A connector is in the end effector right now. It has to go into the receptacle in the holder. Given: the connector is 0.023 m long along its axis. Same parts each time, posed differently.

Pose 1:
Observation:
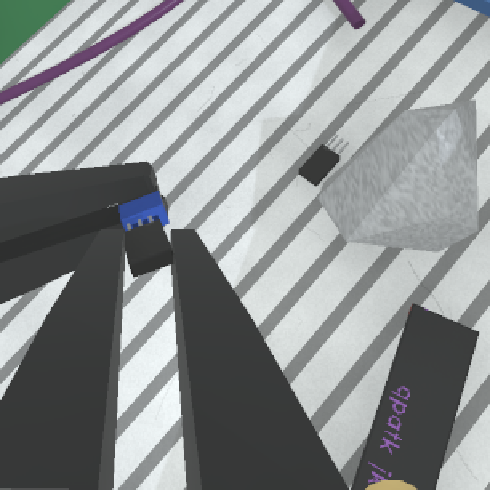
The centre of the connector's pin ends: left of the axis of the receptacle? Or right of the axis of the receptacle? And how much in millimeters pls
Left, 1 mm
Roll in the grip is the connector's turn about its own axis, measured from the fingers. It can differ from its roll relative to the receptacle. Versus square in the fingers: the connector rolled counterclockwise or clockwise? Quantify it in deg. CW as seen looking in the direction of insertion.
Counterclockwise, 18°
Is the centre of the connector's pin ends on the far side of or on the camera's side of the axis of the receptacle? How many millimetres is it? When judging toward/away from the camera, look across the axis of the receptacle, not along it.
Camera's side, 2 mm
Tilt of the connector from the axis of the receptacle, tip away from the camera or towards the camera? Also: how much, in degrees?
Away, 6°
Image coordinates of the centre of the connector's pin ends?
[139, 221]

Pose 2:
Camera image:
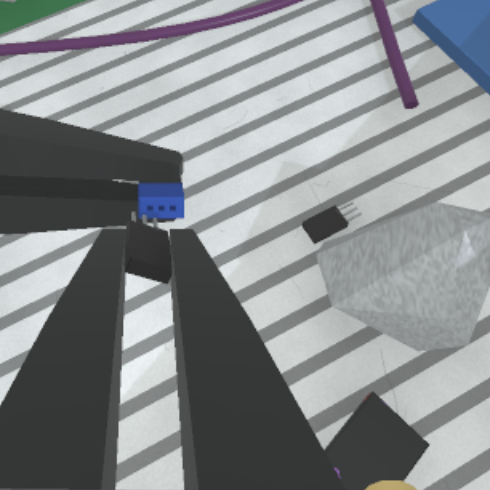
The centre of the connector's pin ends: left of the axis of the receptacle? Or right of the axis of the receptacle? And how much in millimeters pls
Left, 4 mm
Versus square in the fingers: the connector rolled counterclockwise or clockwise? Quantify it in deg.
Clockwise, 19°
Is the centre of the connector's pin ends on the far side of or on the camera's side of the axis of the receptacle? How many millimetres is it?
Far side, 2 mm
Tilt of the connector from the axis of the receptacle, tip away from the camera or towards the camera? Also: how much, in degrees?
Towards, 1°
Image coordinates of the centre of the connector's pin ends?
[144, 216]

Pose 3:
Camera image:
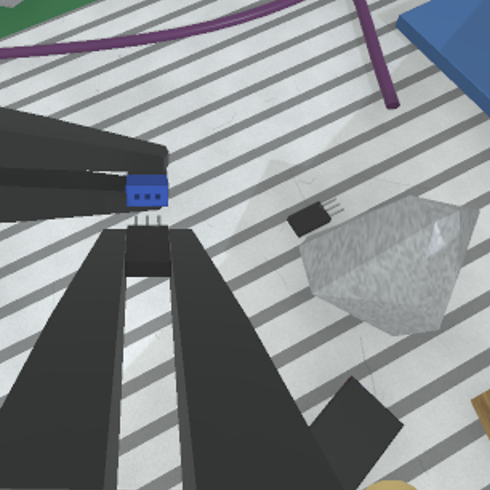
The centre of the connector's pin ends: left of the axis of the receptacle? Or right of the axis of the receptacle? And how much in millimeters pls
0 mm
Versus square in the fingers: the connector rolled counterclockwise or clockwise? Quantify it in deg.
0°
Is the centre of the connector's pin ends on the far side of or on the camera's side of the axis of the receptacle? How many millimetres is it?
0 mm
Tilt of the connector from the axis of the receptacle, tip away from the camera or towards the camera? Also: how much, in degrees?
0°
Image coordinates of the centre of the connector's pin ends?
[147, 217]

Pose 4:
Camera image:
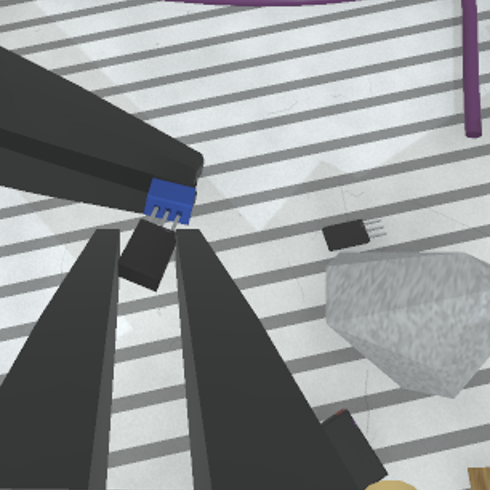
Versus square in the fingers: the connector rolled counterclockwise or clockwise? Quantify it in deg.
Clockwise, 14°
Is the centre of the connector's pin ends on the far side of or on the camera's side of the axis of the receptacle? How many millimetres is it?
0 mm
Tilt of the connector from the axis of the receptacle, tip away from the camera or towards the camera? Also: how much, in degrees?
Towards, 4°
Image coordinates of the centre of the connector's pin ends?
[167, 212]
